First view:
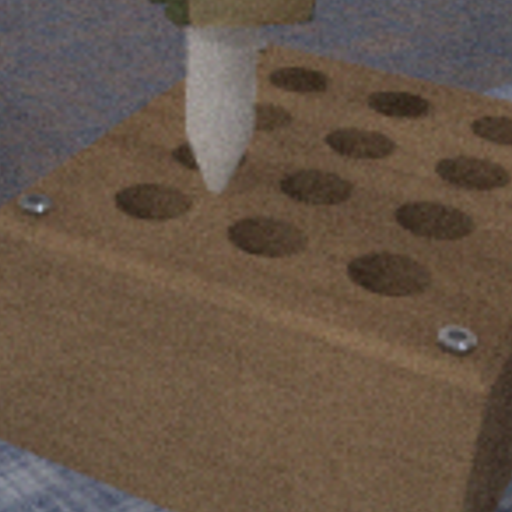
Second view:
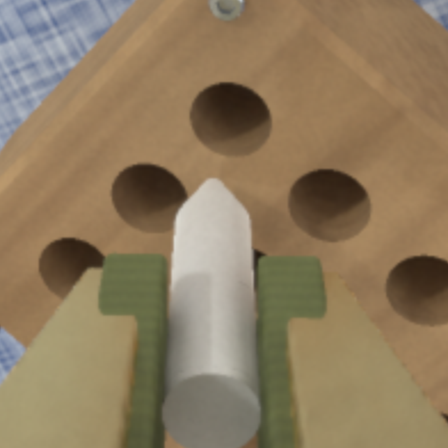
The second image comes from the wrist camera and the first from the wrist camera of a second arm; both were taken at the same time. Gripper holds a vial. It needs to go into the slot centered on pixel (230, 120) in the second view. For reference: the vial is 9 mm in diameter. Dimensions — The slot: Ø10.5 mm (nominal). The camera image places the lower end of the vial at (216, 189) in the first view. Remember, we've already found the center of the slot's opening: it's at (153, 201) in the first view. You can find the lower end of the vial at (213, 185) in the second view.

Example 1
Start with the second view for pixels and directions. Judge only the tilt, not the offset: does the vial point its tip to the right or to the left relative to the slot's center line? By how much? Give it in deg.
9° left
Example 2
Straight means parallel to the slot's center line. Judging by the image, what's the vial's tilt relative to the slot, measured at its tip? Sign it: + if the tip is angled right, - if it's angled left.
-9°
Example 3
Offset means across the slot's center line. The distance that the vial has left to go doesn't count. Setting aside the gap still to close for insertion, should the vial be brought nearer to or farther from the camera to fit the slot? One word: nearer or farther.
nearer
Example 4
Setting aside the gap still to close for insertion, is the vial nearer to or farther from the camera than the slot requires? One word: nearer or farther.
farther
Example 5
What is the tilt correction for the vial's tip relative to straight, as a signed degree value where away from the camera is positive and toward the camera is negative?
-2°
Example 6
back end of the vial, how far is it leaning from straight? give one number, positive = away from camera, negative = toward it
-2°
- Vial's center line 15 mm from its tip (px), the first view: (221, 78)
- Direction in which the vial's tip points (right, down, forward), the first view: [0.00, 0.94, 0.35]
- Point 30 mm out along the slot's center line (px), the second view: (181, 281)
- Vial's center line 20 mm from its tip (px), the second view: (212, 297)
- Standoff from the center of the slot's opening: 2.4 mm
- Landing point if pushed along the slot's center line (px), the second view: (216, 174)
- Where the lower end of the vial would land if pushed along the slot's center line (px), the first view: (215, 205)
